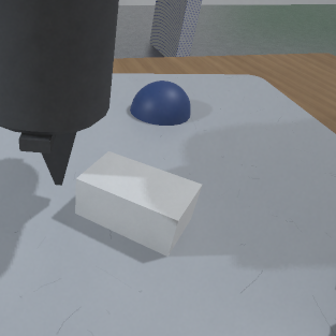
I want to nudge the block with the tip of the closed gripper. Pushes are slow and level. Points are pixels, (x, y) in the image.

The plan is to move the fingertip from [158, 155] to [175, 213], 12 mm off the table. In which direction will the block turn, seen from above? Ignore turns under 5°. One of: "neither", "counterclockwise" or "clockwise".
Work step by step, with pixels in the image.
In the image, it goes mostly down.
The center of mass is at [135, 199].
The push's line passes right of the center of mass.
Pushing down, right of the center of mass, turns it clockwise.
Answer: clockwise
